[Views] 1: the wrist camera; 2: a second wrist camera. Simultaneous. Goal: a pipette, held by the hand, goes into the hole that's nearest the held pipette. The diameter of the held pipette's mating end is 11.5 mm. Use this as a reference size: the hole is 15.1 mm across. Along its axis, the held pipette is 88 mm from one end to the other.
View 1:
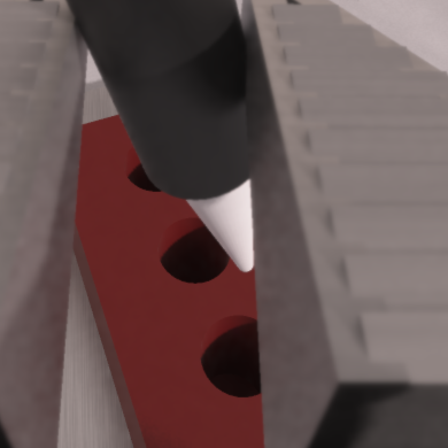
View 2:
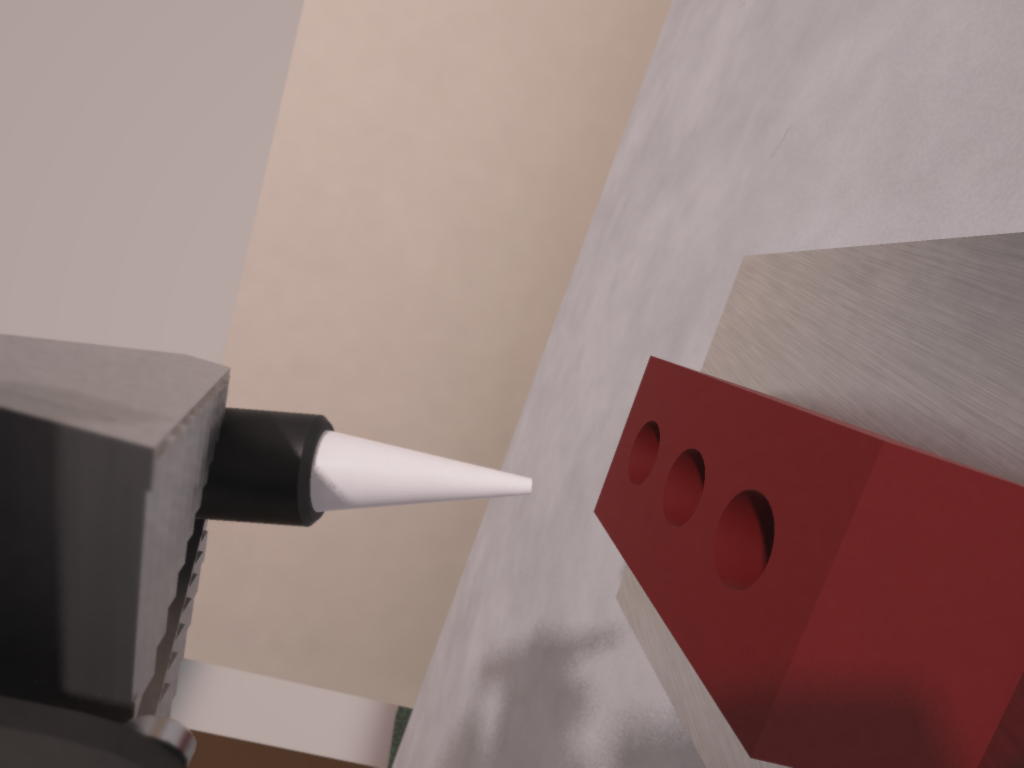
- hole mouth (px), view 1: (240, 354)
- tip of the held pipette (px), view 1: (245, 264)
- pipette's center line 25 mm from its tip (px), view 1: (213, 170)
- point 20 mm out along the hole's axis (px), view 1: (250, 306)
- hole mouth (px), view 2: (742, 538)
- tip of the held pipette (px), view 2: (531, 486)
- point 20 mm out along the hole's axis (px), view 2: (619, 503)
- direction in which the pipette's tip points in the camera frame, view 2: [1.00, 0.08, 0.03]
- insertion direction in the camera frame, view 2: [0.94, 0.30, 0.15]
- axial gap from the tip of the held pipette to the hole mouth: 32.8 mm
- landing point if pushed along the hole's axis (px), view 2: (734, 545)
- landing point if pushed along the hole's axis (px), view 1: (230, 351)
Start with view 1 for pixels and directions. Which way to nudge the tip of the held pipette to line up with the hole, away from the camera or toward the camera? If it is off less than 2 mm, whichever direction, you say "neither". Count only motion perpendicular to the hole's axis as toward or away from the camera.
neither
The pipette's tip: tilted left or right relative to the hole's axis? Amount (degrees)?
right, 14°
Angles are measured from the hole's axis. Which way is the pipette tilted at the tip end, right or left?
Right
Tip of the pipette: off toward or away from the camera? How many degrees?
Away, 4°
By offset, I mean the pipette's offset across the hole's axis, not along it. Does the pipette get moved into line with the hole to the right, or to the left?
right
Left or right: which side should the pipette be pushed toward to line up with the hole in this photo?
right
